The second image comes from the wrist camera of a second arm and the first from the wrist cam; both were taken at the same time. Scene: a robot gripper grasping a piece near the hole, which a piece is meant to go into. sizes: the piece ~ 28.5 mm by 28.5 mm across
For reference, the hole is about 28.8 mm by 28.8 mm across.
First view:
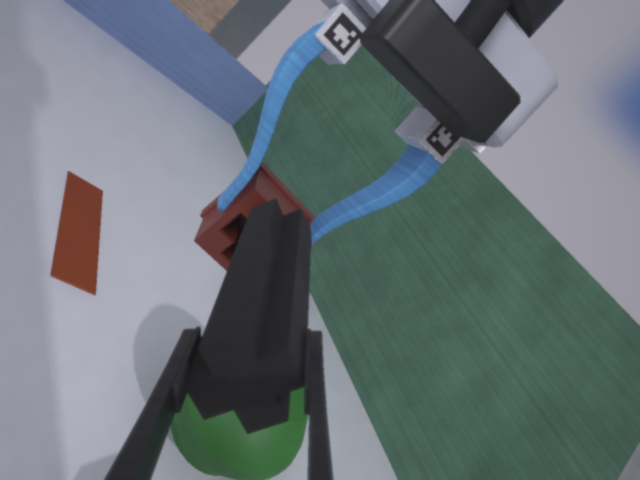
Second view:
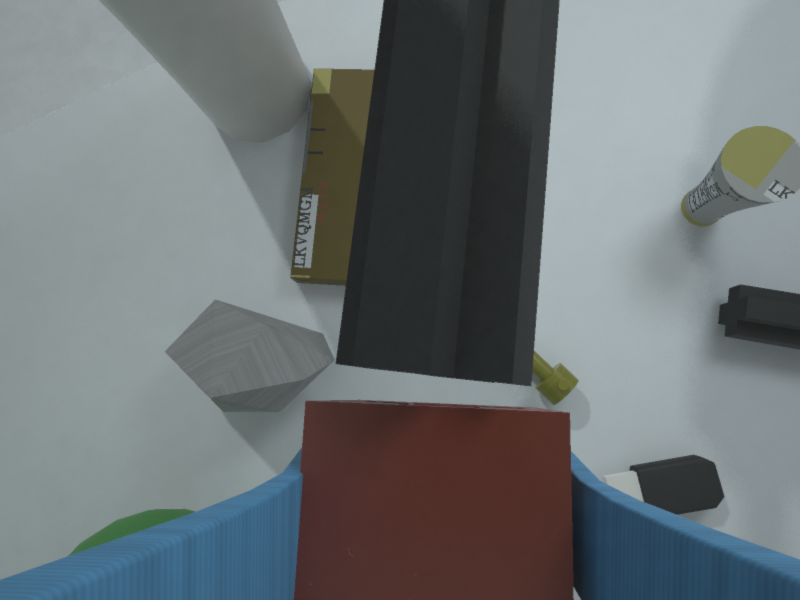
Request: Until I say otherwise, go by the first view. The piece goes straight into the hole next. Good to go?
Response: No. Swing the piece's tail end 3 degrees right and 4 degrees away from the camera, pivoting on its tip. Twist it 19 degrees counterclockwise, as seen from its tail end. Move the piece 9.6 mm left and 10.4 mm away from the camera. Then slide it straight in.
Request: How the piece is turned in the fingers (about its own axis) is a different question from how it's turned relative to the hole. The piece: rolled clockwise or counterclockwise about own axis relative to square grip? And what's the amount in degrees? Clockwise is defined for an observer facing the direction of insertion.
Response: 23 degrees counterclockwise
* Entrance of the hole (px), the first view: (253, 244)
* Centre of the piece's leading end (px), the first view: (276, 231)
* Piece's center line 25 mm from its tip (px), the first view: (272, 253)
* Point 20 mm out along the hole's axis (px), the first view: (249, 265)
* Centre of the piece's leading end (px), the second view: (431, 375)
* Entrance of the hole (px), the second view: (440, 404)
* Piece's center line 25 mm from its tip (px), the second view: (447, 222)
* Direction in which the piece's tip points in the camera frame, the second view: [-0.11, 0.98, -0.15]
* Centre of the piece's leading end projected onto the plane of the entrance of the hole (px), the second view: (430, 405)
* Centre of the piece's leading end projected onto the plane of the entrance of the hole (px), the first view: (277, 226)
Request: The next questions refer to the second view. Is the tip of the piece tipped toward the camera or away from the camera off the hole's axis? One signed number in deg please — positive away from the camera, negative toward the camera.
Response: 2
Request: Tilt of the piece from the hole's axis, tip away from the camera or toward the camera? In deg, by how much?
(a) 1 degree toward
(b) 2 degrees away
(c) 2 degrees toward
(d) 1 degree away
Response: b
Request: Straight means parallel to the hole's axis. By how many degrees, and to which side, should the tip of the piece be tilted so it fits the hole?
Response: 4° to the right
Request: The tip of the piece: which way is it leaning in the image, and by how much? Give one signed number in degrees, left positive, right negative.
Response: 4°
